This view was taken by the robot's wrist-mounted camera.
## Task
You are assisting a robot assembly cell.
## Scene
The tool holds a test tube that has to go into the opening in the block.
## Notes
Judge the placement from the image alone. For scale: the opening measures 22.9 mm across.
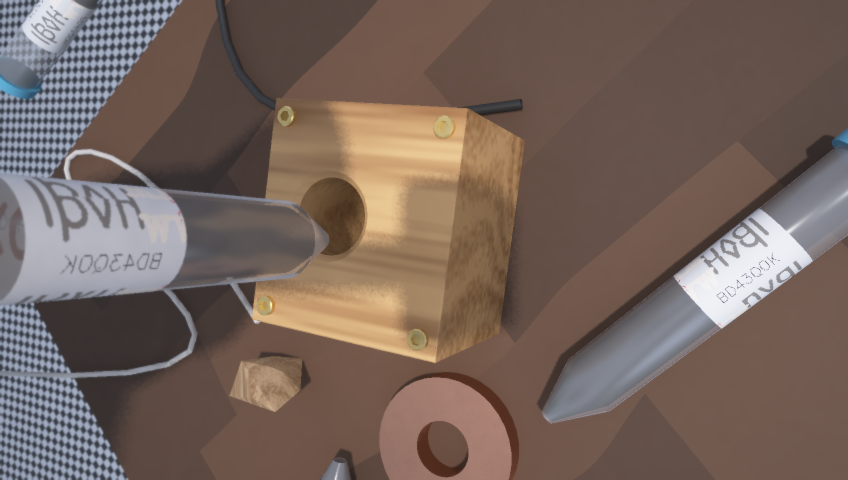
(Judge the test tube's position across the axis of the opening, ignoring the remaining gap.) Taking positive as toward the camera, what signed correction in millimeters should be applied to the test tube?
-3.4 mm
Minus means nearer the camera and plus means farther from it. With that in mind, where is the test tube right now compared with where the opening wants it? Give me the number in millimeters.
-3.4 mm
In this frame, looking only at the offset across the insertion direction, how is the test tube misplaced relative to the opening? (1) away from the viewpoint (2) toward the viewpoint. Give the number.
2
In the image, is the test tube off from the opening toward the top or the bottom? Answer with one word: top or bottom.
bottom
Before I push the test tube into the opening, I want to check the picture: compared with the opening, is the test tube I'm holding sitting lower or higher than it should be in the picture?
lower
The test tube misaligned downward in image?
Yes
